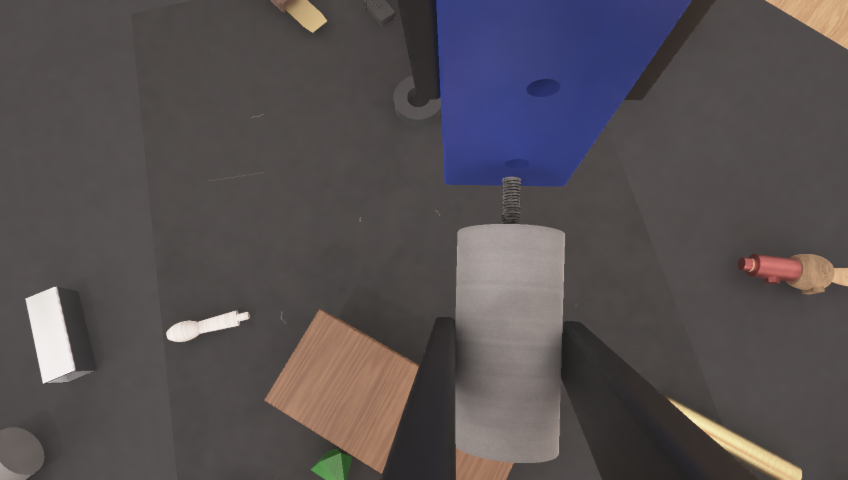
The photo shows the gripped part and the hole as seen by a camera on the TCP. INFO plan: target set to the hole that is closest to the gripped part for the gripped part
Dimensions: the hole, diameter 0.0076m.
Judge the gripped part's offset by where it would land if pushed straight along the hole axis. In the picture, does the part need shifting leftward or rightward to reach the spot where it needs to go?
It needs shifting rightward.
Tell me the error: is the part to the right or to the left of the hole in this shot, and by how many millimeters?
To the left, 2 millimeters
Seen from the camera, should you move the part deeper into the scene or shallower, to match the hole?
Shallower
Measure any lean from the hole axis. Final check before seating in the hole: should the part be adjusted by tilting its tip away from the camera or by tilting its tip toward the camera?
It should be adjusted by tilting its tip 4° away from the camera.
